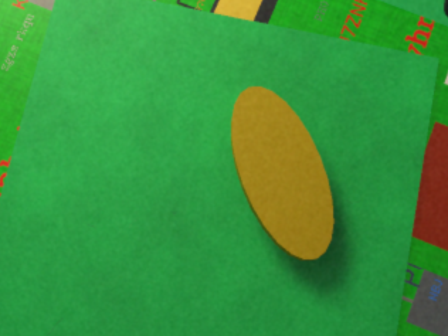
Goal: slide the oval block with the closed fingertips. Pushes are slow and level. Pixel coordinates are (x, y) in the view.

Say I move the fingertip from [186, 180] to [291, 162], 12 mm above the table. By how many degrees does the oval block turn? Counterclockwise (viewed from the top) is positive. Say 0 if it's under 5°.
-21
